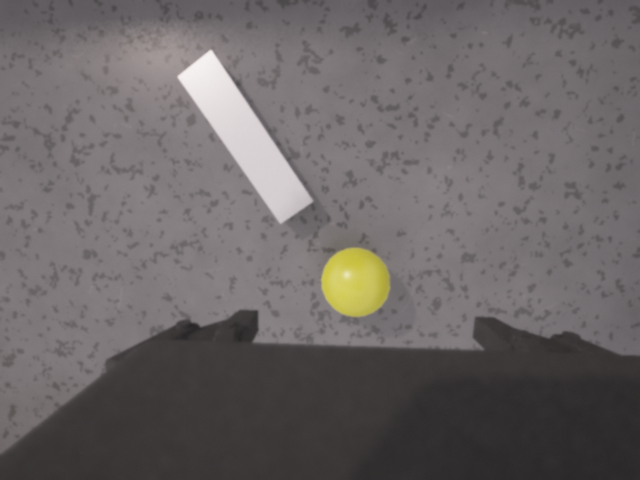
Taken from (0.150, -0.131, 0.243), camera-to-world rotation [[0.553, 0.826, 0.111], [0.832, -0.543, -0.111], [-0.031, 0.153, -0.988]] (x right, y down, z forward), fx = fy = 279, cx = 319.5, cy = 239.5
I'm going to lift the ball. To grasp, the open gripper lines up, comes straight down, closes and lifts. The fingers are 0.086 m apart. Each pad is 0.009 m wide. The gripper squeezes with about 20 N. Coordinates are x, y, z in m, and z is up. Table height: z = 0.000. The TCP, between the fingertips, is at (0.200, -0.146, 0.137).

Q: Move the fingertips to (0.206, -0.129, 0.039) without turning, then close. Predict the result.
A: A finger catches its edge, and pushes it aside.

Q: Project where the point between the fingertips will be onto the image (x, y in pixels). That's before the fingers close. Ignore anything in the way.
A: (372, 258)

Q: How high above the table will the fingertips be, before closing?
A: 0.039 m

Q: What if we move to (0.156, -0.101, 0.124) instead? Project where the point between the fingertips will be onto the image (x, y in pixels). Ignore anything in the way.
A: (397, 168)

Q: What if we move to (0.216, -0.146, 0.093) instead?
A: (369, 310)
